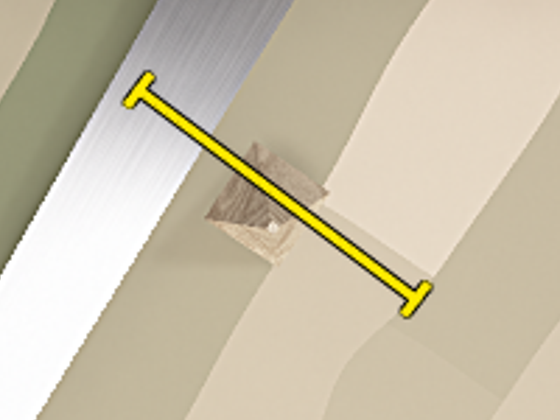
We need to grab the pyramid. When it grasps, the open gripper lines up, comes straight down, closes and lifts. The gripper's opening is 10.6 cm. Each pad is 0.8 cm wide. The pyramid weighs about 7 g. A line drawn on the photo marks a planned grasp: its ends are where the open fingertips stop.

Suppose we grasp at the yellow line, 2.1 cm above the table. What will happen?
It's held firmly, and lifts cleanly.
